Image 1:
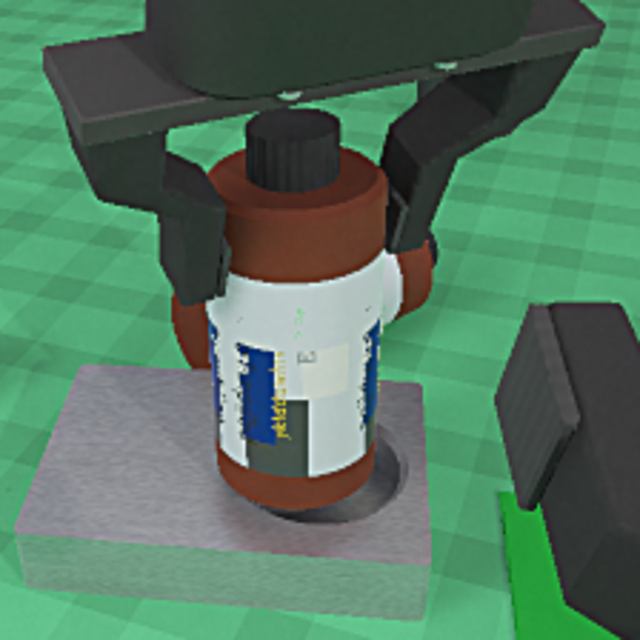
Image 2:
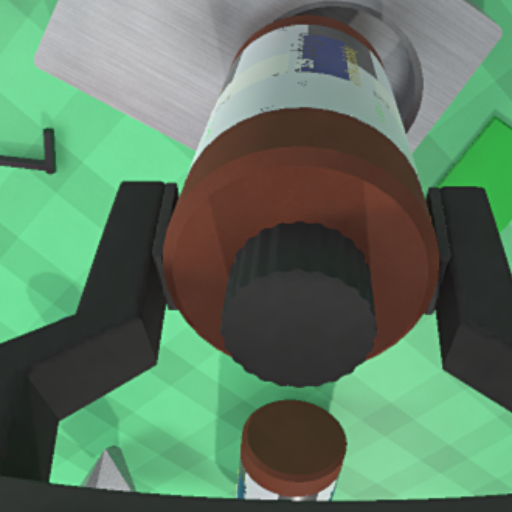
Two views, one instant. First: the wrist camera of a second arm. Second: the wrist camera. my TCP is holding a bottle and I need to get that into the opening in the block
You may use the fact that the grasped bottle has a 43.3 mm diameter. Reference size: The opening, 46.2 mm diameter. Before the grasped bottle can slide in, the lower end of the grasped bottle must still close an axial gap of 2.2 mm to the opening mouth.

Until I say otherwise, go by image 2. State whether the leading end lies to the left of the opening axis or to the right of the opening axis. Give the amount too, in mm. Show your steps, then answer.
Leading end at [307, 91], opening at [332, 89]
Gap along the axis ≈ 2.2 mm
Pushed straight in, it lands at [307, 88]
Its miss has a component of 25.1 px to the left
Scale that way ≈ 3.66 px/mm
Offset = 25.1 / 3.66 = 6.9 mm
=> Left, 6.9 mm
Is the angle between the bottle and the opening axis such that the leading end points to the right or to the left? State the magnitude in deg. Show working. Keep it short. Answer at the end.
Leading end at [307, 91]
50 mm back along its center line: [304, 174]
If it were straight, that would be at [306, 181]
The difference has a component of 2.1 px to the left
At about 4.98 px/mm, that's 2.1 / 4.98 = 0.4 mm
Its back end leans asin(0.4 / 50) = 0° that way
=> 0 deg
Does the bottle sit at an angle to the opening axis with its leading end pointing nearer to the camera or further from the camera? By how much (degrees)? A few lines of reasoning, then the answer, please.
If it were straight, the bottle would be seen about 21° from end-on
It's seen about 19° from end-on
Its back end leans 21 - 19 = 2° nearer to the camera, so its leading end points further from the camera
=> Further, 2 deg
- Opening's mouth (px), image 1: [317, 461]
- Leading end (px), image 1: [295, 461]
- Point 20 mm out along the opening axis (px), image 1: [319, 404]
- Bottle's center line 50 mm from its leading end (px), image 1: [294, 307]
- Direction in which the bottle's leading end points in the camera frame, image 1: [0.06, 0.84, 0.55]
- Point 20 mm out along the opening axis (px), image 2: [335, 118]
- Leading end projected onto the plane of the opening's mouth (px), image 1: [295, 467]
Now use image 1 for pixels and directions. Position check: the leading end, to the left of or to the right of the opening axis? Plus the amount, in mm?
Left, 6.2 mm
